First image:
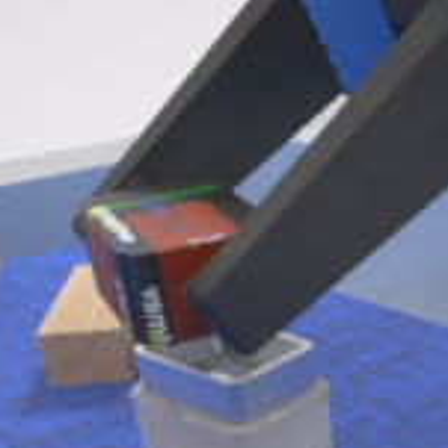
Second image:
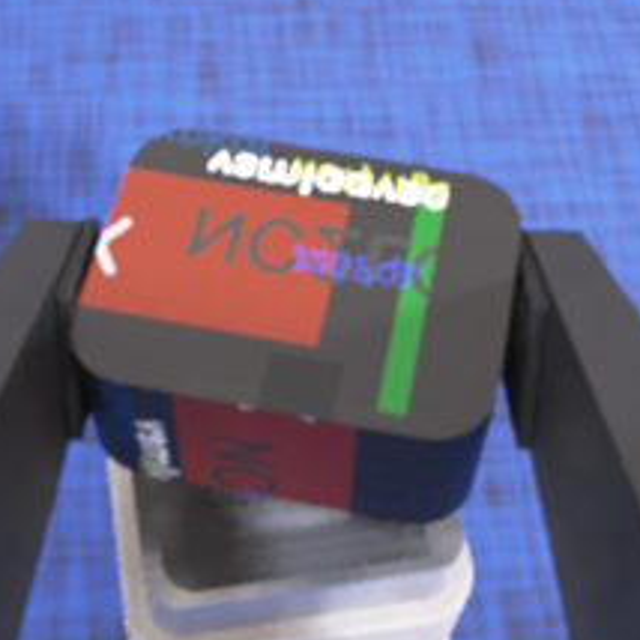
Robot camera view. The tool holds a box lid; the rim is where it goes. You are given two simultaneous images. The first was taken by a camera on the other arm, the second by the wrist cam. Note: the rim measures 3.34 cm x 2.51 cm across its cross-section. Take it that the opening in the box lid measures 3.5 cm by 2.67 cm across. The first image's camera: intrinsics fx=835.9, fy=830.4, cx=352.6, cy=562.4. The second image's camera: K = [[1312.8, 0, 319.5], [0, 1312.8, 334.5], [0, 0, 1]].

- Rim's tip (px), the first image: (222, 346)
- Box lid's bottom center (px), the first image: (186, 299)
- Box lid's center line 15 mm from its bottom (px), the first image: (172, 223)
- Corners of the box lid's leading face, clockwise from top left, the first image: (91, 285), (220, 256), (290, 316), (143, 353)
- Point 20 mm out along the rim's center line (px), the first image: (207, 251)
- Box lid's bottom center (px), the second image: (301, 370)
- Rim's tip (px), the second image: (292, 476)
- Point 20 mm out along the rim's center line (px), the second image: (303, 386)
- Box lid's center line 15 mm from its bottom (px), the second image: (303, 285)
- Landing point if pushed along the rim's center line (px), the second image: (295, 423)
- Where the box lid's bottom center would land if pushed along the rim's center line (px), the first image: (195, 355)
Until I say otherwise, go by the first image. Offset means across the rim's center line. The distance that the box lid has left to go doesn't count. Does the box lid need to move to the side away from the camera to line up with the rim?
Yes
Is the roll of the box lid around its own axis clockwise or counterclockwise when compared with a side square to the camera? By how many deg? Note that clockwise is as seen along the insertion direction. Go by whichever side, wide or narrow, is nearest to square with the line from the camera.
Counterclockwise, 15°
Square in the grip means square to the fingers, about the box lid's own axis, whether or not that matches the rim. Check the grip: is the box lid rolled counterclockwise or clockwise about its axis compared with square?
Clockwise
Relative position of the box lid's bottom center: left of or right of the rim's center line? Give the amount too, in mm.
Left, 5.7 mm
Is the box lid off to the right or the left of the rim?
It's off to the left.
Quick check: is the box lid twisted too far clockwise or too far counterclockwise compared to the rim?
clockwise
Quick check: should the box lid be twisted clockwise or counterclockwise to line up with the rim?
counterclockwise
